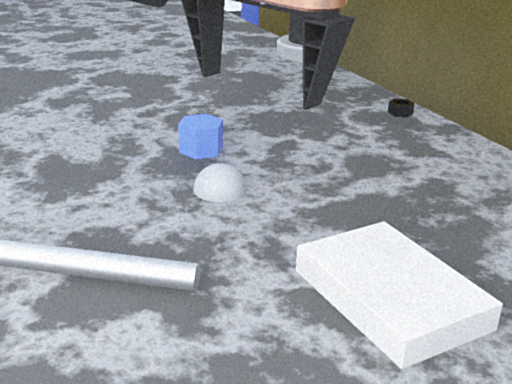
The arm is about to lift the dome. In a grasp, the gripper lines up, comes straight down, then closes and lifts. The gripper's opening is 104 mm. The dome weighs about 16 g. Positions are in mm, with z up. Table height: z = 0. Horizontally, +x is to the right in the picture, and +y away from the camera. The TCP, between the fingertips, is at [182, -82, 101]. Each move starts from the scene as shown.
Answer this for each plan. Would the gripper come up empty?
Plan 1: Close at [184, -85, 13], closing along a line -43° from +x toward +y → Yes.
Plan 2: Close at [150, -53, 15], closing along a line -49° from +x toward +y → Yes.
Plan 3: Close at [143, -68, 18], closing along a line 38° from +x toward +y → Yes.
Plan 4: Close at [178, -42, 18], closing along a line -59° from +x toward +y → Yes.
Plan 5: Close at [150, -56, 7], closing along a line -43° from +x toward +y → No.
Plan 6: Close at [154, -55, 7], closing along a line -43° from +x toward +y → No.
